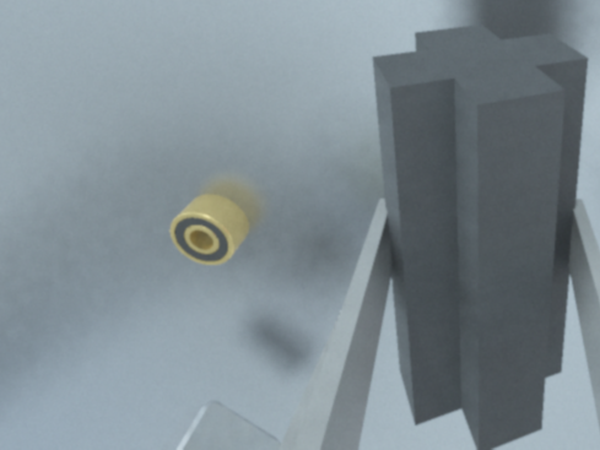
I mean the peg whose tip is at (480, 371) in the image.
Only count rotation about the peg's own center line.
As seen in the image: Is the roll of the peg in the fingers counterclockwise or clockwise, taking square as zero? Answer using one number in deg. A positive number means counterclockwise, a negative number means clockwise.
21
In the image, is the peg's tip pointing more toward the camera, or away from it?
Away
